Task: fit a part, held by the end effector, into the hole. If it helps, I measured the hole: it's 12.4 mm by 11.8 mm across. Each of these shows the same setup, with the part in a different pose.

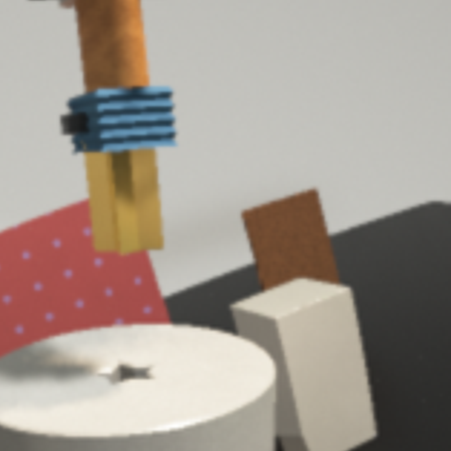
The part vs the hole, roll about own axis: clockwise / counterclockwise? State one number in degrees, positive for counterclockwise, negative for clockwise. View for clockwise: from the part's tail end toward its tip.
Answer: 7.5
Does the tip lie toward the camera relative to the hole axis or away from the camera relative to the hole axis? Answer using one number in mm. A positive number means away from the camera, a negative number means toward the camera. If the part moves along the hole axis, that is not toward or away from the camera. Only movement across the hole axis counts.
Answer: -6

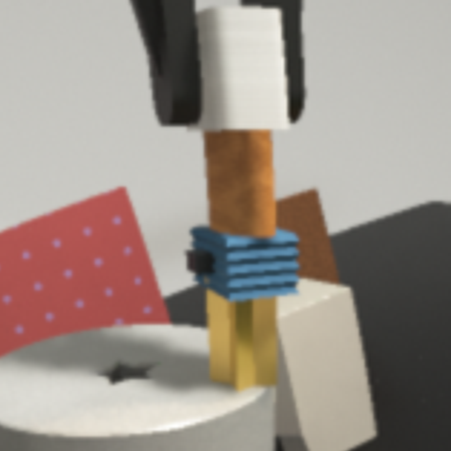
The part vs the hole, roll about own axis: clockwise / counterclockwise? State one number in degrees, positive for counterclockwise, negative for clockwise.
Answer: 1.9
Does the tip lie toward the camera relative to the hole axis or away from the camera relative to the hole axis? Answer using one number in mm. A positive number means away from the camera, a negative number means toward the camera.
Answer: -7

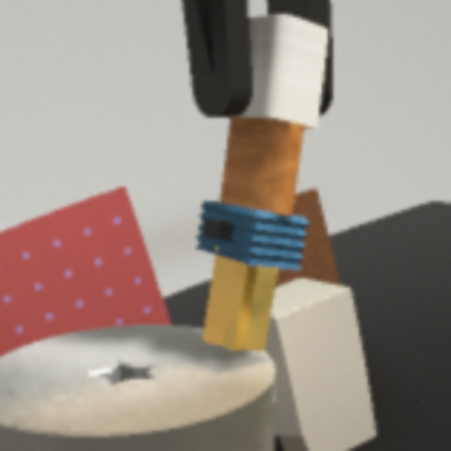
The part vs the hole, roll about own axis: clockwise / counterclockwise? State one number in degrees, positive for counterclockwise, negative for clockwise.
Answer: 16.0
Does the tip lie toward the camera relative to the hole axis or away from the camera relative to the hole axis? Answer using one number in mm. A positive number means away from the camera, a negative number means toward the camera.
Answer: 6

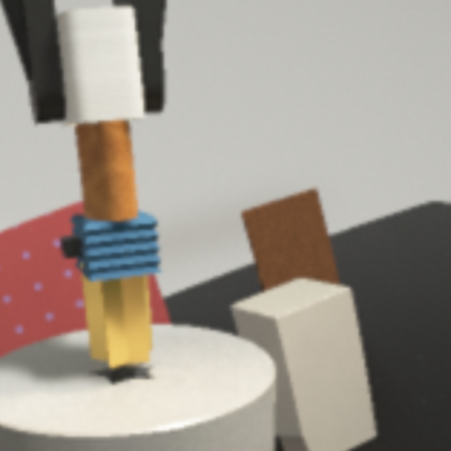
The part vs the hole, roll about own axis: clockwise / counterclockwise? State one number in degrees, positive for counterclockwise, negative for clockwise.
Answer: 0.0
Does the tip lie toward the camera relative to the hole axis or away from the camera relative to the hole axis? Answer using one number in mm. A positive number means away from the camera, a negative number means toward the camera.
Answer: 0

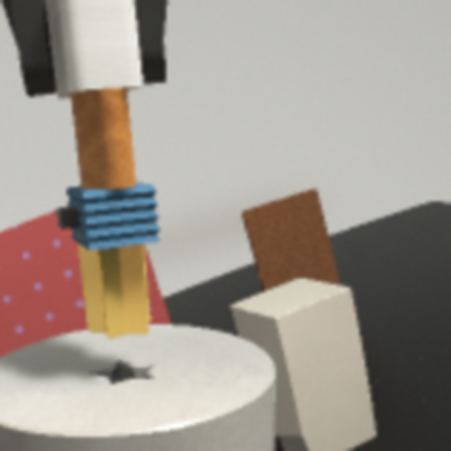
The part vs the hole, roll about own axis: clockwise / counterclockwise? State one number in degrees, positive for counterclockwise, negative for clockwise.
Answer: 2.0
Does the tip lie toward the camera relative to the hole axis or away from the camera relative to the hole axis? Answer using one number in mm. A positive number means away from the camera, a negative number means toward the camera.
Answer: 0

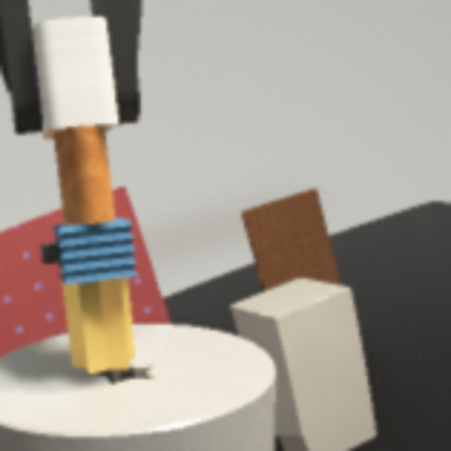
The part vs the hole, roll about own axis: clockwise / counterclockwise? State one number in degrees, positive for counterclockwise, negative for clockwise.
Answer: -2.3
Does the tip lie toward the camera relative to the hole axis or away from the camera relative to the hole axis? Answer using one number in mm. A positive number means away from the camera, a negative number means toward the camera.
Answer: -1
